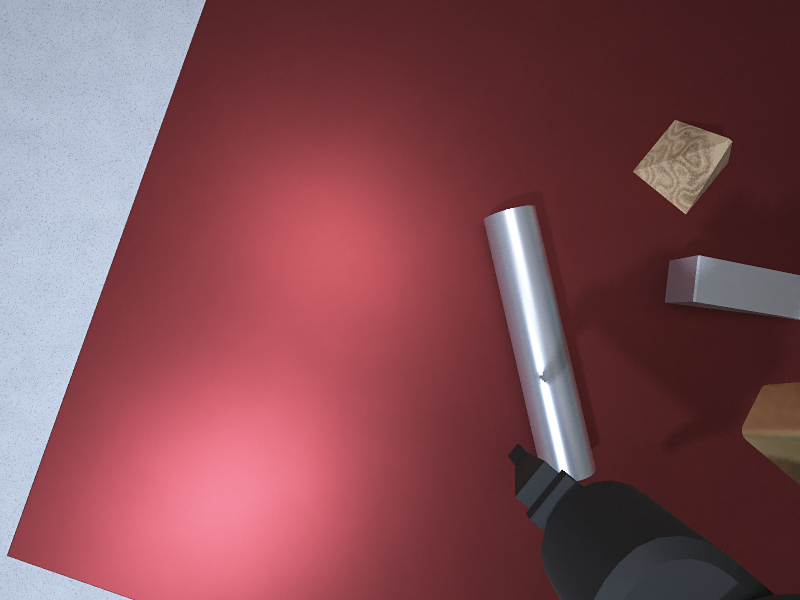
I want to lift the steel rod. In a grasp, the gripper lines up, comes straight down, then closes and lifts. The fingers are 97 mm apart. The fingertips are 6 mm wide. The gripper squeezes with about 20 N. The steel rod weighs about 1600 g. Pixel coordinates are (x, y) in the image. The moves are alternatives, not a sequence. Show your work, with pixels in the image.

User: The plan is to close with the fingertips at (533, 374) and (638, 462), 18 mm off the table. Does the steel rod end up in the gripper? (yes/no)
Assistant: Way in: a finger hits the steel rod at (543, 372).
Answer: no

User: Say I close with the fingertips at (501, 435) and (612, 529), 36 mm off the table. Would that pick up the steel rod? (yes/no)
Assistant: Way in: clear.
Between the pads: nothing. They close 2 mm short of it.
Answer: no
